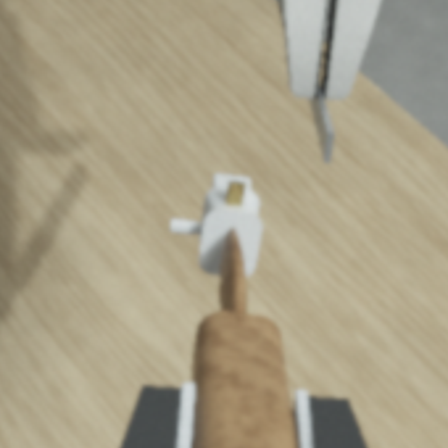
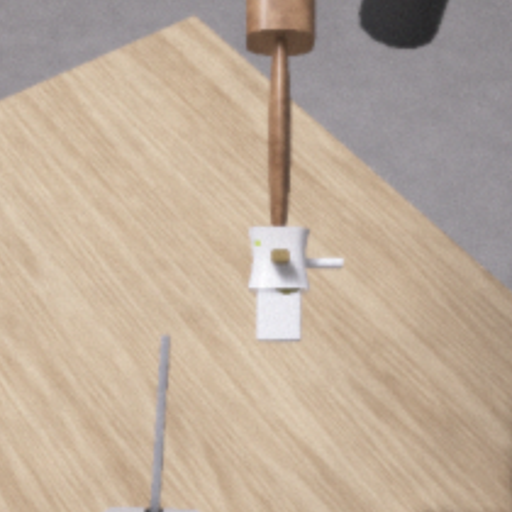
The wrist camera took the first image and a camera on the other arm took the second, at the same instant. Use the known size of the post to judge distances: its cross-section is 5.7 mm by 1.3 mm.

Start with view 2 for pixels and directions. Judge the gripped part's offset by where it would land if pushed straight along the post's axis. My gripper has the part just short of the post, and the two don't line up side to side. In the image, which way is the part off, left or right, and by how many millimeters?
Right, 17.6 mm
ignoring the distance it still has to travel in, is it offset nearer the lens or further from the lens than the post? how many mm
further from the lens, 12.5 mm
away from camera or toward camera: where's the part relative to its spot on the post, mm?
away from camera, 12.5 mm
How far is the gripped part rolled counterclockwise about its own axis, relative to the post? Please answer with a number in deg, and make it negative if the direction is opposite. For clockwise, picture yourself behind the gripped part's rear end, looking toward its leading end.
-3.9
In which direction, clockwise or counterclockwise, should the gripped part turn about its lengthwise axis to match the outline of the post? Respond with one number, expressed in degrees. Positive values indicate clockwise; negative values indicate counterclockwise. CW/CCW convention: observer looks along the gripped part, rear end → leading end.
-3.9
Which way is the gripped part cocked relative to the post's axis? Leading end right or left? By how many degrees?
right, 1.7 degrees
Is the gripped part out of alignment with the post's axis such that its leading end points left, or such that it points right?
right
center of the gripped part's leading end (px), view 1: (227, 203)
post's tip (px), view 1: (329, 148)
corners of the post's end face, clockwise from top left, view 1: (327, 133), (334, 133), (330, 163), (323, 163)
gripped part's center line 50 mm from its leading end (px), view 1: (235, 343)
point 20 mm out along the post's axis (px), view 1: (340, 191)
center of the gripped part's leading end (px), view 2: (278, 341)
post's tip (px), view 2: (166, 335)
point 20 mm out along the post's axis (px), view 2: (174, 204)
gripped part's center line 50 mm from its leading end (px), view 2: (280, 52)
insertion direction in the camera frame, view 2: [-0.04, 0.98, -0.20]
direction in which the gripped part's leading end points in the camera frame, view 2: [-0.01, 0.98, -0.19]
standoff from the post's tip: 0.3 mm
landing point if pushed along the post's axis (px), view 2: (278, 343)
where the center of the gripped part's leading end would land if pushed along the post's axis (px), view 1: (227, 202)
